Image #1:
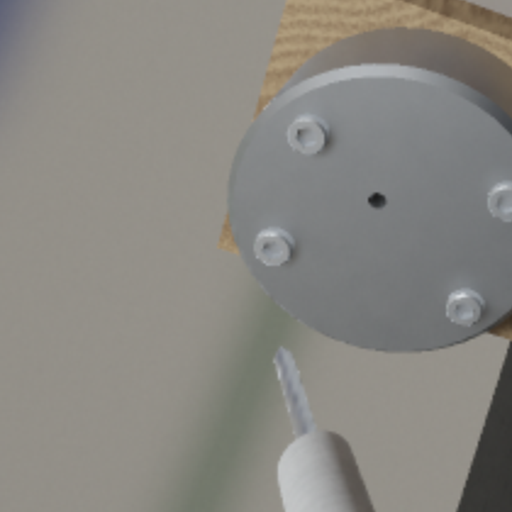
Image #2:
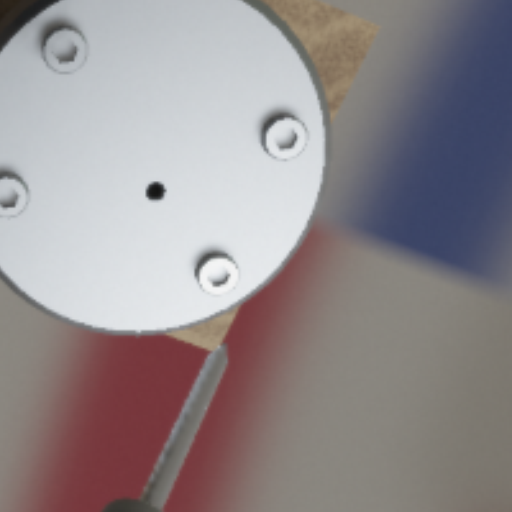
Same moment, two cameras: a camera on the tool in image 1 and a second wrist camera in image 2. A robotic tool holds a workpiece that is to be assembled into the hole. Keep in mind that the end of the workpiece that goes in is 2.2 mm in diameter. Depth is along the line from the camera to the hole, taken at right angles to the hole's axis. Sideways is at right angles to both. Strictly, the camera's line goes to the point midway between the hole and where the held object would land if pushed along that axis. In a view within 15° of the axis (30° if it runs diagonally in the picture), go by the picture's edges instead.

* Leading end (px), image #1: (280, 347)
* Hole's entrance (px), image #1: (377, 200)
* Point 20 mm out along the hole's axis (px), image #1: (348, 264)
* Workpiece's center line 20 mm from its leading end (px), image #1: (302, 422)
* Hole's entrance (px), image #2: (155, 191)
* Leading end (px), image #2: (225, 343)
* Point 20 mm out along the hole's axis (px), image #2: (176, 232)
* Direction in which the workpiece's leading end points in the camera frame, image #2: [0.41, -0.50, 0.76]
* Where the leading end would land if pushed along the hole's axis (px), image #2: (164, 219)
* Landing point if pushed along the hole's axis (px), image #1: (366, 178)
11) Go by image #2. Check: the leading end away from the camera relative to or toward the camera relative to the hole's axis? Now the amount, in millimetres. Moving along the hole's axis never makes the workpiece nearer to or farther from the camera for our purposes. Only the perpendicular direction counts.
4.5 mm away
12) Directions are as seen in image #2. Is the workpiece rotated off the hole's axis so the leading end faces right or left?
Right
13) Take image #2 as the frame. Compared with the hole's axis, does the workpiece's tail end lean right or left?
Left
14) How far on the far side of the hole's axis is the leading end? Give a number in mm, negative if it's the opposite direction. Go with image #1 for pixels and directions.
-3.1
